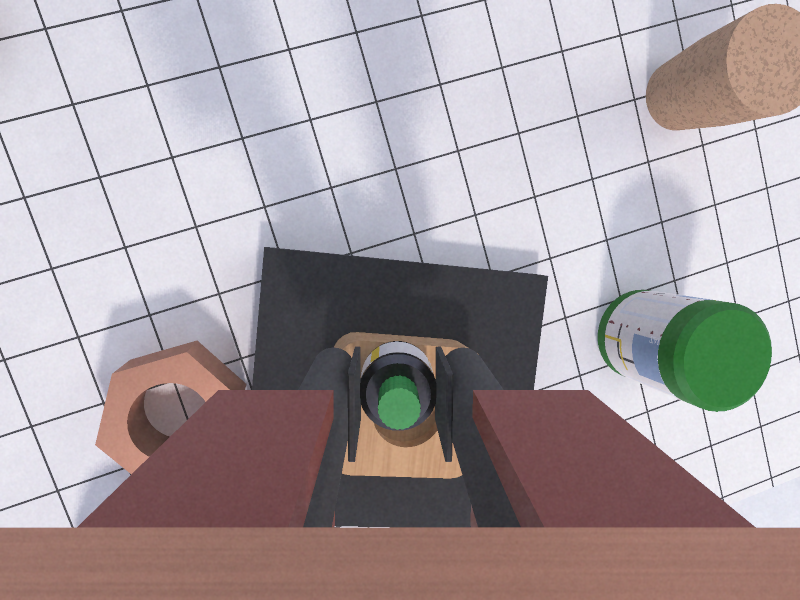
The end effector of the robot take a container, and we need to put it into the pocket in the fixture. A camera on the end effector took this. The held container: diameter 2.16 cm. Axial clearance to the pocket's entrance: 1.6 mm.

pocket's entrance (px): [408, 412]
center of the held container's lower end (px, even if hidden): [397, 373]
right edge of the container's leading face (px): [425, 374]
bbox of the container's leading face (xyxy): [368, 346, 425, 401]
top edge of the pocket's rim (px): [408, 376]
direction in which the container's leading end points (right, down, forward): [0.00, -0.12, 0.99]
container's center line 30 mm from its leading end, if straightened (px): [418, 401]
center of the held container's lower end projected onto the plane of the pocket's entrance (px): [396, 372]
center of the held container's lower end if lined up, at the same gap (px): [409, 413]
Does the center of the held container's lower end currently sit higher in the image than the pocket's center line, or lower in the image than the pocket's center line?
higher
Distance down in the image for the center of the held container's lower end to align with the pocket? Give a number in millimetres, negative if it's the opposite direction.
13
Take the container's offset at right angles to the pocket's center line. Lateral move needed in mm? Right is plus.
4 mm
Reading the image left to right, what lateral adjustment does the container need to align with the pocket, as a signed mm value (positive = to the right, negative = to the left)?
+4 mm
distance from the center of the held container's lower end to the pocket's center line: 13 mm
